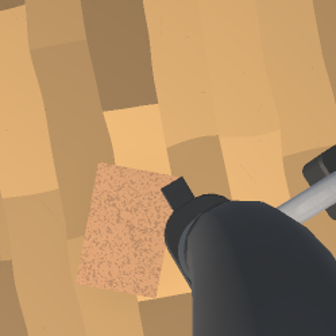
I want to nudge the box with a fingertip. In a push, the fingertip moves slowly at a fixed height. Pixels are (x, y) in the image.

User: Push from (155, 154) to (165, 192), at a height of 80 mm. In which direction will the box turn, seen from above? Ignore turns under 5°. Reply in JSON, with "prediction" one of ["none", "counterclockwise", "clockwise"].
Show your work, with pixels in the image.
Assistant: In the image, it goes mostly down.
The center of mass is at (130, 232).
The push's line passes right of the center of mass.
Pushing down, right of the center of mass, turns it clockwise.
Answer: {"prediction": "clockwise"}
